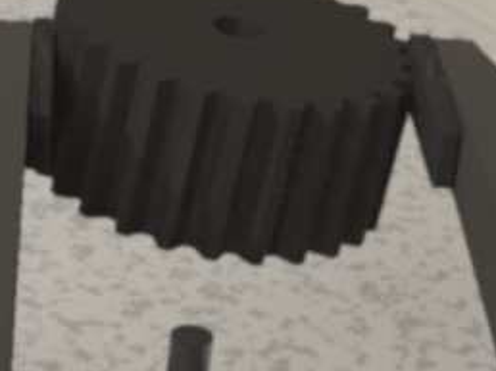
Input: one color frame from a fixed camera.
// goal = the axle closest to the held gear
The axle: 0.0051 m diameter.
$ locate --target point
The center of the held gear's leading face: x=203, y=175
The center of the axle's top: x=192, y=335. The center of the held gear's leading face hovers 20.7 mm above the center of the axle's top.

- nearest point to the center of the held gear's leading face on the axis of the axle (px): x=210, y=176
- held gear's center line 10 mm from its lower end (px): x=222, y=95

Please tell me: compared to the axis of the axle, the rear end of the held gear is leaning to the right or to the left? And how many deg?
6° right

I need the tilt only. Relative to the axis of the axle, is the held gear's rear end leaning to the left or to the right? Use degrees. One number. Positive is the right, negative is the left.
6
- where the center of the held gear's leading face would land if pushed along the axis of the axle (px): x=185, y=335
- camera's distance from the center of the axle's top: 26.7 cm
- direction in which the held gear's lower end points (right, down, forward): [-0.15, 0.87, 0.47]
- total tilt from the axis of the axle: 6°
